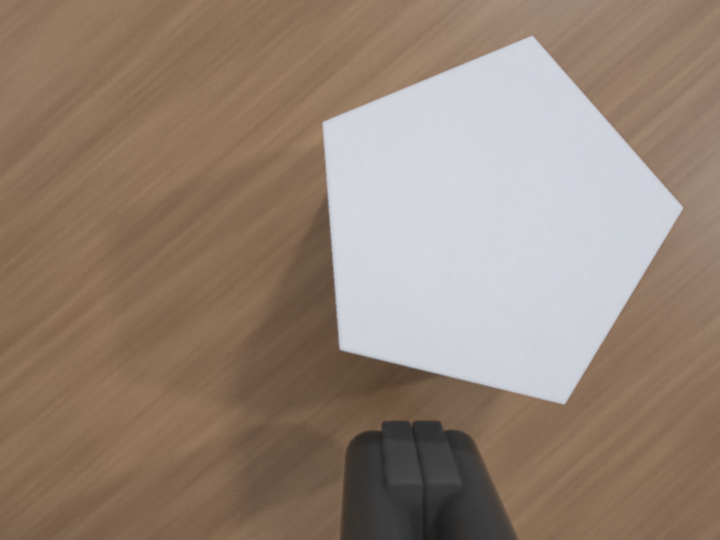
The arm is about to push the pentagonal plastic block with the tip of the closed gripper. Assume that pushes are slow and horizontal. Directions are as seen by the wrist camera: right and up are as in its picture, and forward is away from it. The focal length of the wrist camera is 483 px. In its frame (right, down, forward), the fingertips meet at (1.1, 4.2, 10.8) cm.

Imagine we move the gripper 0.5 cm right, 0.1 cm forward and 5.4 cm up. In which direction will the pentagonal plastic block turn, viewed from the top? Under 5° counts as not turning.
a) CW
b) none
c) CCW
a
